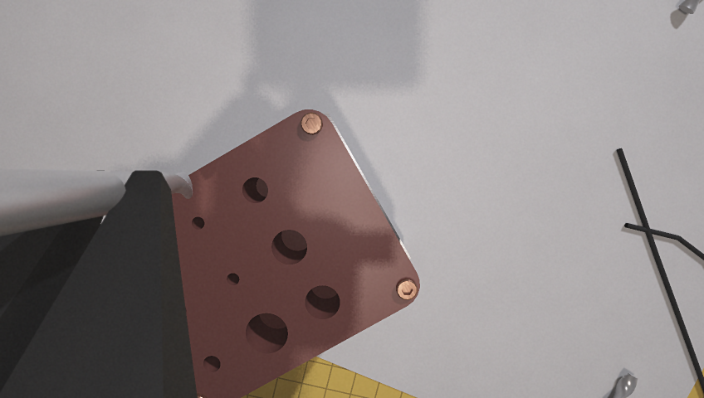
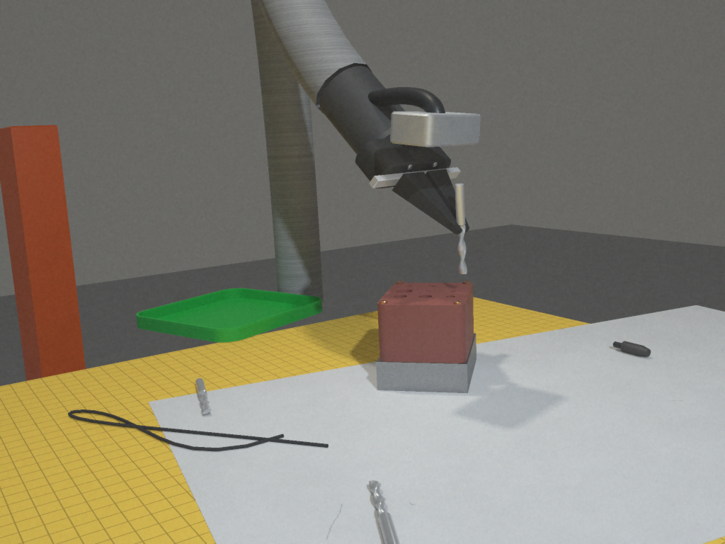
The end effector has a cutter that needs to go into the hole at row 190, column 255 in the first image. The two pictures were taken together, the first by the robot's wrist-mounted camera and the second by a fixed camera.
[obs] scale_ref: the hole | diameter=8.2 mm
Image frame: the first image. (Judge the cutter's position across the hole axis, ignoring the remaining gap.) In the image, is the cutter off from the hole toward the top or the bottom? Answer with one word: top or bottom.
top
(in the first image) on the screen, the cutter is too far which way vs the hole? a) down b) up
b
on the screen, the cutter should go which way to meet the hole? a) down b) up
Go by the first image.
a
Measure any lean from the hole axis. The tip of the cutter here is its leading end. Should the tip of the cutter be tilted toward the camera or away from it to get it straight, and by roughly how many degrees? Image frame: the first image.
Toward the camera, 6°
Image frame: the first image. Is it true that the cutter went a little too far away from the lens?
Yes
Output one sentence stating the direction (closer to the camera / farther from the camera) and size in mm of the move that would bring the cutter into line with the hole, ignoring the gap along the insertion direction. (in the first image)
Move it 13.4 mm closer to the camera.
